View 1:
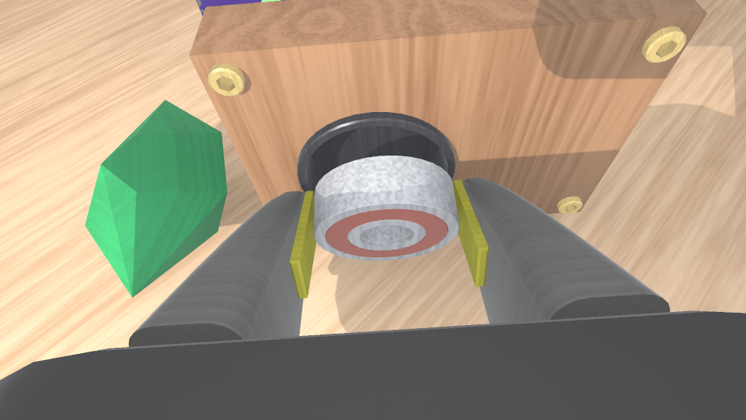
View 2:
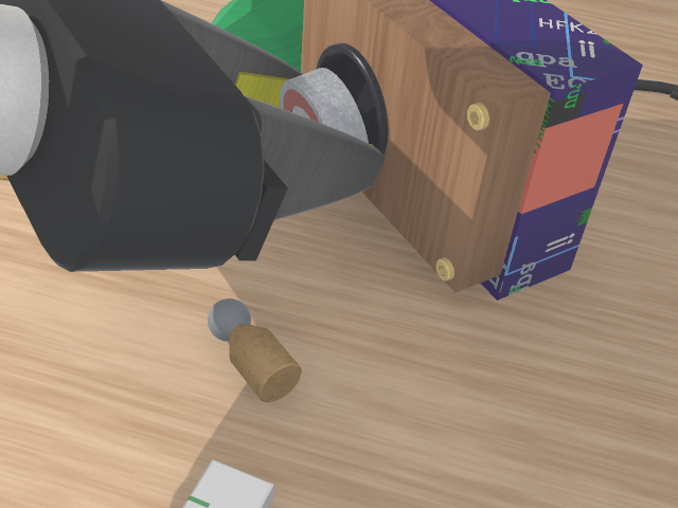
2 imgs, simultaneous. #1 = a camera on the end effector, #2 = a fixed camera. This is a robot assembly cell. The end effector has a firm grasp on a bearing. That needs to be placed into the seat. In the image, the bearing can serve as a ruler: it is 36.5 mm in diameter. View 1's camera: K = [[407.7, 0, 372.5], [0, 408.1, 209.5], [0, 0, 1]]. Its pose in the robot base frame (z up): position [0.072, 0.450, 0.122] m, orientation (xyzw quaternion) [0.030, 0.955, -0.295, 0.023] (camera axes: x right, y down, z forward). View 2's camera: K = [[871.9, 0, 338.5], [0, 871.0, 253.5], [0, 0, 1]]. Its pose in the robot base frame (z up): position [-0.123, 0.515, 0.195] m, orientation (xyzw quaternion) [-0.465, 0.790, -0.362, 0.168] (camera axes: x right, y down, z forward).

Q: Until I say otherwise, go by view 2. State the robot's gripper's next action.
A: Tilt the bearing's back end 6° toward the top of the picture and 5° to the near side, pivoting on its leading end. Move the bearing 3.4 mm toward the top of the picture and 0.8 mm to the near side. Then guide it straight in.
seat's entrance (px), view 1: [376, 178]
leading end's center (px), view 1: [383, 194]
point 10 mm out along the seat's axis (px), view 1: [378, 209]
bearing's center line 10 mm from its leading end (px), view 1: [386, 228]
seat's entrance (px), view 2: [346, 109]
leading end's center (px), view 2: [339, 122]
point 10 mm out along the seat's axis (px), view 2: [319, 116]
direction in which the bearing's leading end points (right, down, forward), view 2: [0.86, -0.40, 0.32]
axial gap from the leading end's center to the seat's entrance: 3.2 mm
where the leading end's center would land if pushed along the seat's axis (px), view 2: [348, 120]
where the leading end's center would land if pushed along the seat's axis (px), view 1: [383, 184]
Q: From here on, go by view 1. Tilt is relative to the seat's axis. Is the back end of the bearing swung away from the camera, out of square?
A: Yes
